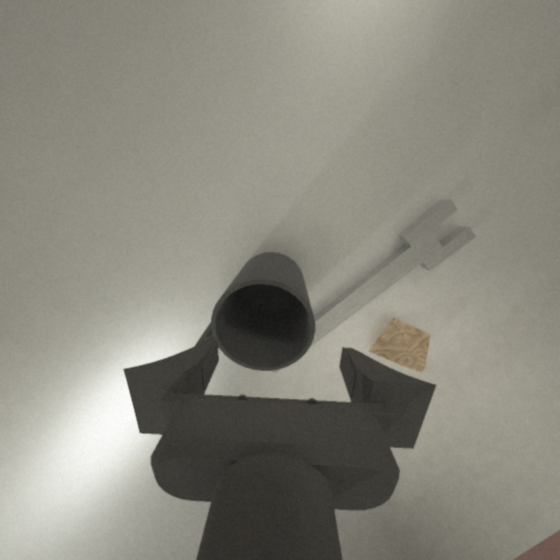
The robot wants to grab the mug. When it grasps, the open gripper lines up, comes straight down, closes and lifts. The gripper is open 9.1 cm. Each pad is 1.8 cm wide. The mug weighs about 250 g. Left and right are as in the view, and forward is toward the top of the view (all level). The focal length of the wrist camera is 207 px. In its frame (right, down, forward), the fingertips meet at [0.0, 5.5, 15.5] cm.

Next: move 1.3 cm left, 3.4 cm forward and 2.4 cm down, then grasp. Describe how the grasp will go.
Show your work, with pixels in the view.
Open fingertips: [208, 296] and [321, 301]
Their height above the table: 8.8 cm
Way in: clear.
The fingers overlap it by 1.3 cm from their tips.
Width at the pads: 7.7 cm
Once gripped, the pads press on it about 20° from head-on.
Weight: about 250 g
Center of mass: [263, 301], 2.4 cm horizontally from the middle of where it's gripped
The pads can hold that.
Answer: It's held firmly, and lifts cleanly.
